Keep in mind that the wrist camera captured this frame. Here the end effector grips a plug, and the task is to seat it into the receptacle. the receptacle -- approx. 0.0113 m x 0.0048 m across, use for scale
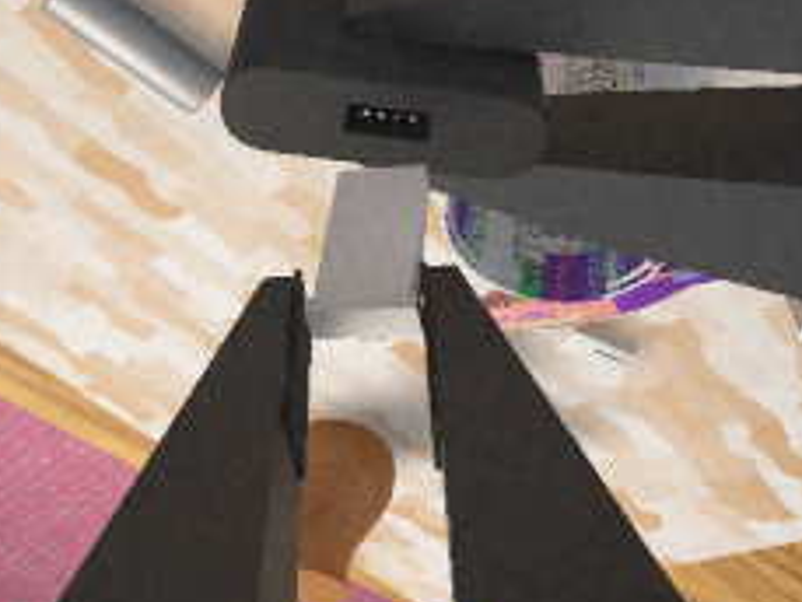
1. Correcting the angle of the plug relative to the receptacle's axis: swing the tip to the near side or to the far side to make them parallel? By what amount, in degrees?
2° to the far side
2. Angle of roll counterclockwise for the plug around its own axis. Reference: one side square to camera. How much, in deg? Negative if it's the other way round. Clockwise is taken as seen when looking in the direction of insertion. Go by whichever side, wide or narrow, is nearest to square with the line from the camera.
17
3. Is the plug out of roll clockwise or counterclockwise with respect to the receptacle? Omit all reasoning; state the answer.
Counterclockwise
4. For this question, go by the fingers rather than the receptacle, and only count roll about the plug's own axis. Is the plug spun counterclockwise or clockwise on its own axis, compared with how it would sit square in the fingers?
Counterclockwise
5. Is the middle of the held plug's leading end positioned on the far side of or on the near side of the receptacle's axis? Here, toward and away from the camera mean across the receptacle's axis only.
Far side
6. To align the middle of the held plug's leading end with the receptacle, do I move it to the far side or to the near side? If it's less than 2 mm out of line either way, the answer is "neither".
Near side
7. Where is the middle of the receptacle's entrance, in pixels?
(388, 123)
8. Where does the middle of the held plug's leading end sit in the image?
(384, 179)
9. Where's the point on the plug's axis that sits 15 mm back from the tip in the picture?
(371, 269)
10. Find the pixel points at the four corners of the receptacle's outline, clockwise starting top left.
(347, 102), (435, 114), (428, 143), (342, 131)
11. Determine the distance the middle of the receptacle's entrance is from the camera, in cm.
11.5 cm
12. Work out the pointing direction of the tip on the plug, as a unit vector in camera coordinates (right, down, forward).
[0.08, -0.71, 0.70]
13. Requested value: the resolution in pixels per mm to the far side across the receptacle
6.1
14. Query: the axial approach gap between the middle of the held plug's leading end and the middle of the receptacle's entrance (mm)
6.6
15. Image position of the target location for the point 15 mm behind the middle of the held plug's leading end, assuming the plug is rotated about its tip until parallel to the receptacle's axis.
(380, 268)
